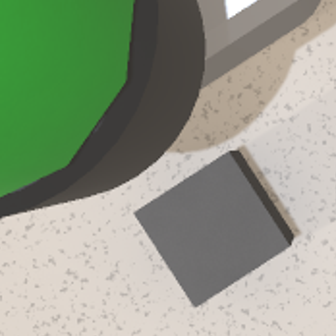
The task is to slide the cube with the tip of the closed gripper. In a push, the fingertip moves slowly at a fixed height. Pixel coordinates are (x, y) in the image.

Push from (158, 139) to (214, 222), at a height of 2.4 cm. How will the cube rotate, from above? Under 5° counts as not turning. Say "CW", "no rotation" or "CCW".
no rotation

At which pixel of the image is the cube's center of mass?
(218, 225)

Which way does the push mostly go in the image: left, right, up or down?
down
